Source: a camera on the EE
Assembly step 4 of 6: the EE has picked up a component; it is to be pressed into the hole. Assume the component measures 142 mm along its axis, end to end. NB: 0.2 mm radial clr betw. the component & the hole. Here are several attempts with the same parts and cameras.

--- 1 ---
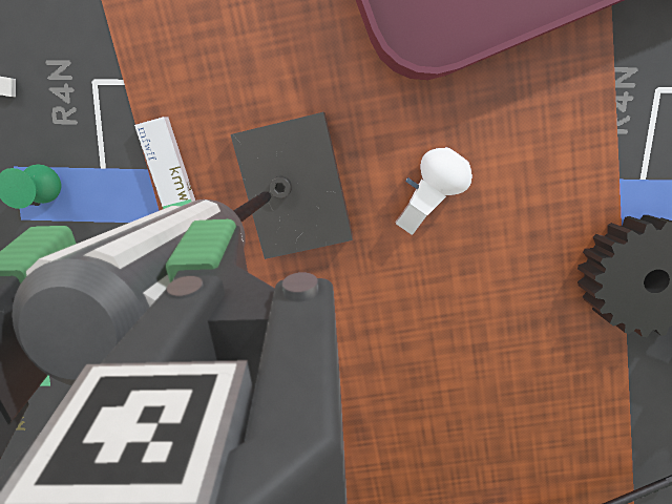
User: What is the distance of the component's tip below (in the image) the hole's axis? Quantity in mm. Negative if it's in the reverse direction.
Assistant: +0.4
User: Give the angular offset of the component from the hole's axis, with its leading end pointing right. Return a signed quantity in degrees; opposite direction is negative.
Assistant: +1
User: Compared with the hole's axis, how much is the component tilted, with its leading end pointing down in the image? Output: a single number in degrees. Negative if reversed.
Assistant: 0
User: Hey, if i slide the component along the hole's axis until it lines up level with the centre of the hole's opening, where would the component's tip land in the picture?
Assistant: (276, 188)

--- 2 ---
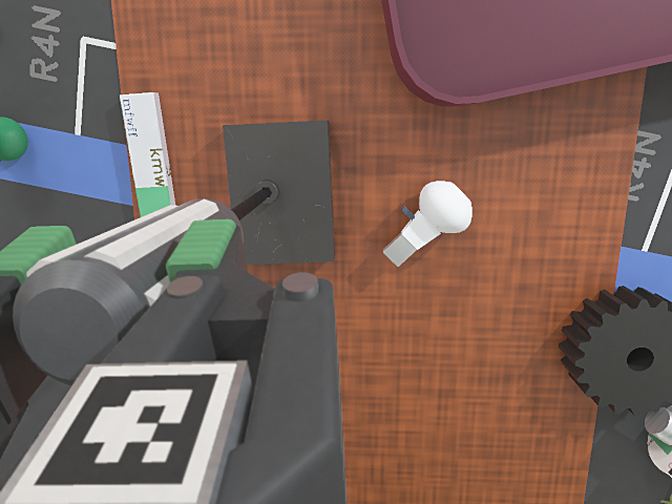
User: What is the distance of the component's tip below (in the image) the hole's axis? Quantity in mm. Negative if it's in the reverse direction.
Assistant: 0.0
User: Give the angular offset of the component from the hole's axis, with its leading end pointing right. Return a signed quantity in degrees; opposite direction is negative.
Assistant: 0
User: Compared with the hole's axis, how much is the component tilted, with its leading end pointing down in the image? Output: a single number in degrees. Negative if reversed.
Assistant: 0
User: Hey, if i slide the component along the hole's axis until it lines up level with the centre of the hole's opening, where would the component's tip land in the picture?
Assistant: (265, 192)

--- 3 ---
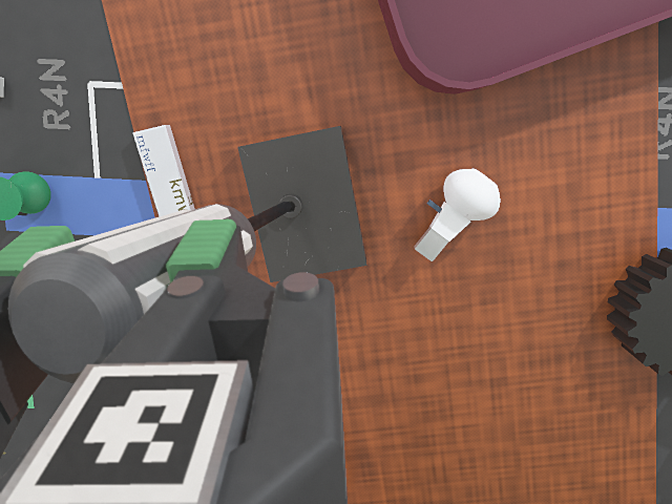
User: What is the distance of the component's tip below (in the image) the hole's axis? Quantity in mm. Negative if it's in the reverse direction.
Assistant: -1.1
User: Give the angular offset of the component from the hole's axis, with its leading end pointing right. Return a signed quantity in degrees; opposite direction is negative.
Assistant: +5
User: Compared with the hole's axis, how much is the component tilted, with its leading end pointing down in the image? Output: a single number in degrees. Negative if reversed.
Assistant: +2
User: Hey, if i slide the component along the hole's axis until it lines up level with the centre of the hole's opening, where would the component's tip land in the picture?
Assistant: (288, 204)
